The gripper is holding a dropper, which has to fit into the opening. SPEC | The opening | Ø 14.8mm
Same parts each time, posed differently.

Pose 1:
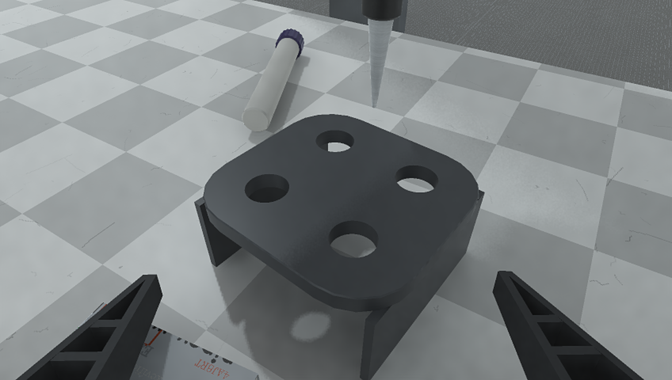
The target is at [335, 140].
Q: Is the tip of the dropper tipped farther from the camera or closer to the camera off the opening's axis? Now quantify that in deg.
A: 0 deg
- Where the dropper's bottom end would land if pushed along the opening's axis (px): [374, 107]
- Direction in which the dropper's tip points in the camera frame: [-0.01, 0.76, 0.65]

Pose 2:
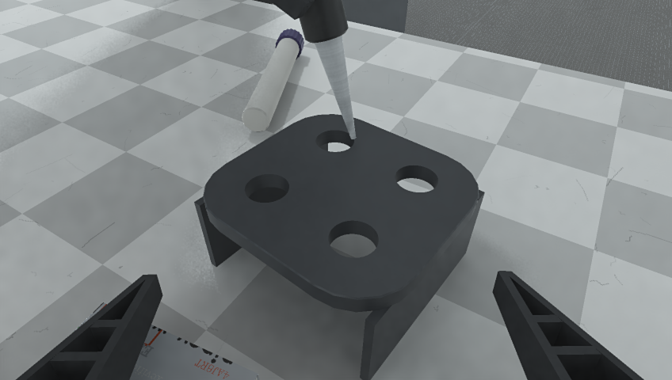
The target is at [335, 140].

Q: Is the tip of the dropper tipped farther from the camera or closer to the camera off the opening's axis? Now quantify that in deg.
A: 8 deg closer
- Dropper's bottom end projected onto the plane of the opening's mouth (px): [353, 141]
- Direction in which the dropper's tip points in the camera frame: [0.25, 0.82, 0.52]

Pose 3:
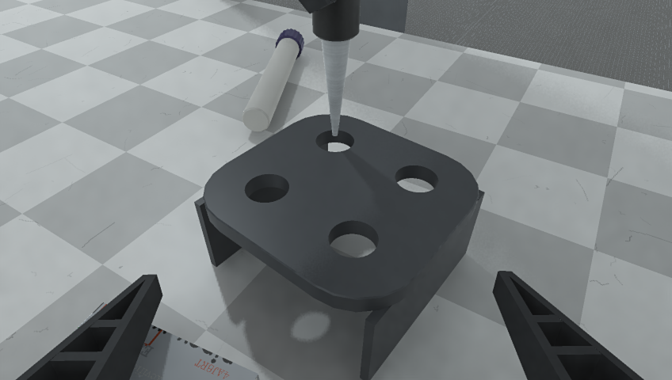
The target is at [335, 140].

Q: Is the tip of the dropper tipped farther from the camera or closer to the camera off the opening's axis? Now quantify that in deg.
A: 0 deg
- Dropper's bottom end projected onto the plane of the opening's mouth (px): [335, 140]
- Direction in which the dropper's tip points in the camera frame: [-0.01, 0.76, 0.65]

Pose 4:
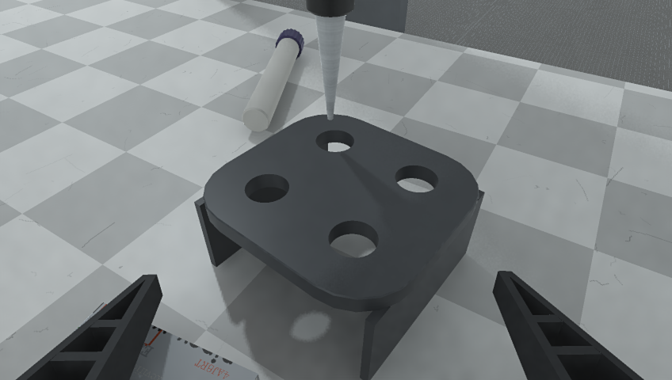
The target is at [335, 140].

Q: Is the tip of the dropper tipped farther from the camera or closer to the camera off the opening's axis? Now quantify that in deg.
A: 0 deg
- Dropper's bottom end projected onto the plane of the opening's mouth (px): [330, 142]
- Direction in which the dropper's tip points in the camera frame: [-0.01, 0.76, 0.65]

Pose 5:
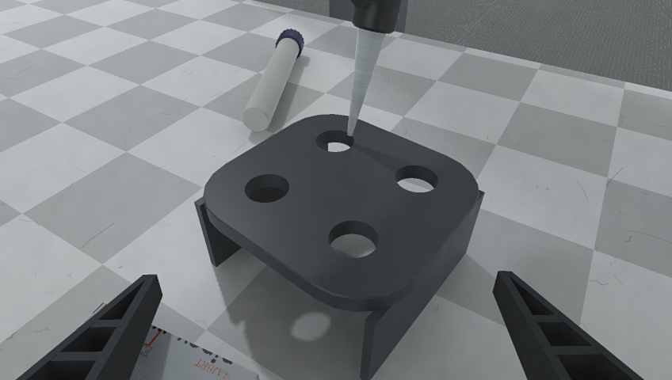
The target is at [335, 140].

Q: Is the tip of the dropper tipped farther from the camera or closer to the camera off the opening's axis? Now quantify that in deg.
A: 13 deg closer
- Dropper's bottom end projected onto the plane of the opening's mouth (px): [349, 141]
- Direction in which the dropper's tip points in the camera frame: [-0.19, 0.86, 0.47]
